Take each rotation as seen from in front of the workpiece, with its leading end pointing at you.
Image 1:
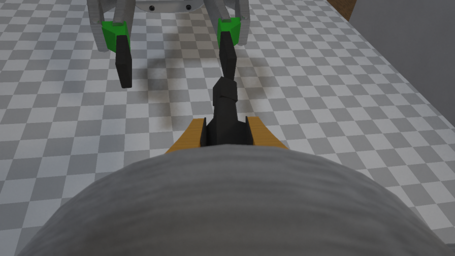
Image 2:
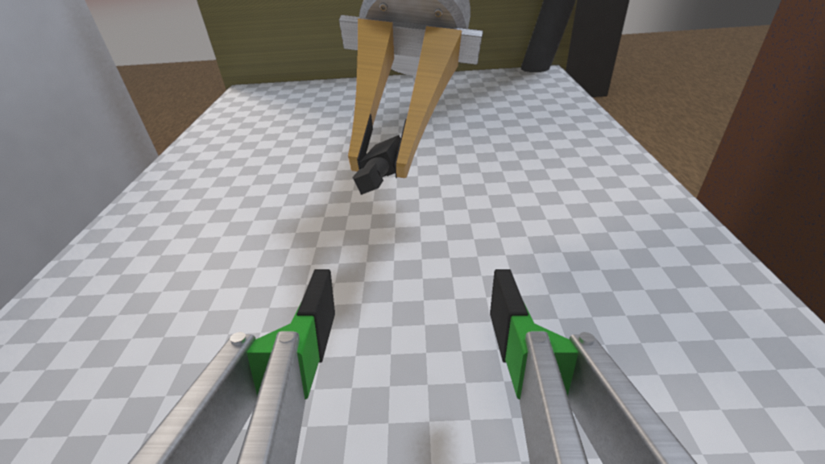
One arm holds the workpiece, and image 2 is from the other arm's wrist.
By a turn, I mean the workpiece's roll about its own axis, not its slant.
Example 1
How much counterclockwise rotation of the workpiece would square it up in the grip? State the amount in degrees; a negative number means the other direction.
-29
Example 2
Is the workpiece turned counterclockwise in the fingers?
Yes
